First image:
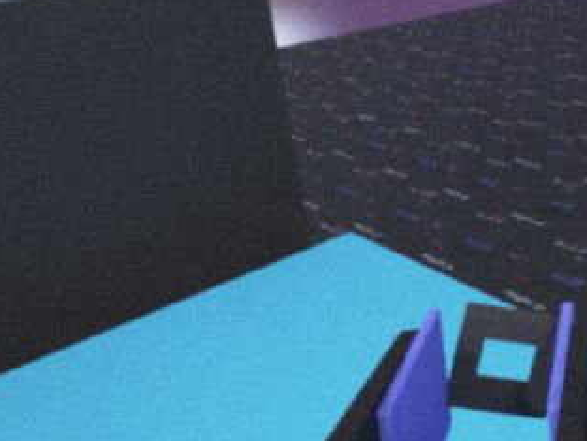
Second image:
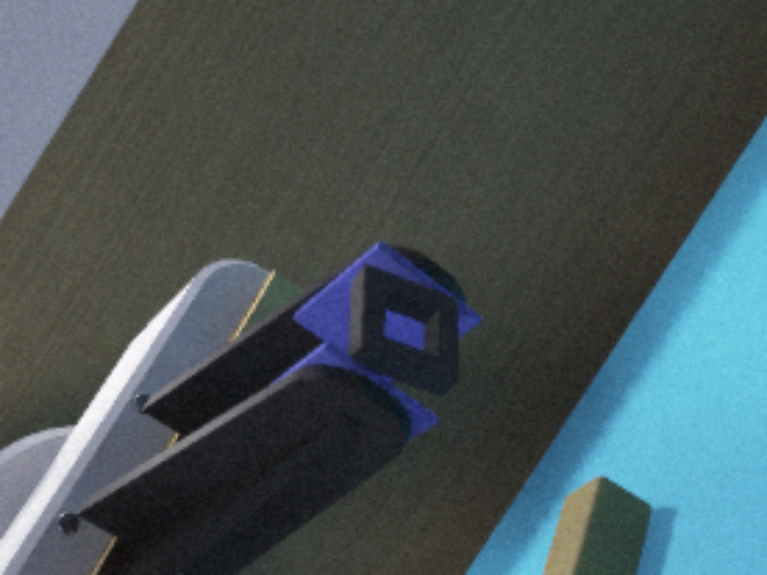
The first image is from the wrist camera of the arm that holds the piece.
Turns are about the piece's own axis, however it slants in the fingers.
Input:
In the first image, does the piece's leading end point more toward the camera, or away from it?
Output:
away

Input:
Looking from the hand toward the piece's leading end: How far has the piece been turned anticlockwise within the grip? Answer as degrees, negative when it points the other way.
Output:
-18
